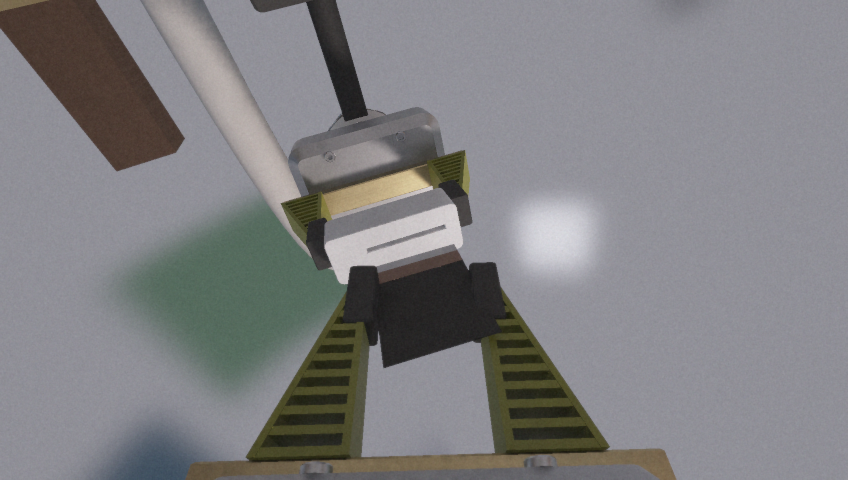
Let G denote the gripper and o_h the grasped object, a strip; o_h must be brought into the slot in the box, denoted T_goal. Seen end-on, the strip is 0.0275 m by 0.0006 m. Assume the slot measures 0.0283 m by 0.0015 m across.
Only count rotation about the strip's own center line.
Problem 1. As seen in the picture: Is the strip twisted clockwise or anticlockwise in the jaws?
Anticlockwise

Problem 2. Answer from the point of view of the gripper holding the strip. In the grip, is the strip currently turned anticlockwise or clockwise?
Anticlockwise

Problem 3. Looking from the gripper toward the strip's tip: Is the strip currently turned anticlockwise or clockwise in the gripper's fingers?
Anticlockwise

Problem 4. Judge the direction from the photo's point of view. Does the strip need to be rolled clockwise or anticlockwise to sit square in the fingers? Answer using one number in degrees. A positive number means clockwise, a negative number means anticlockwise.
11
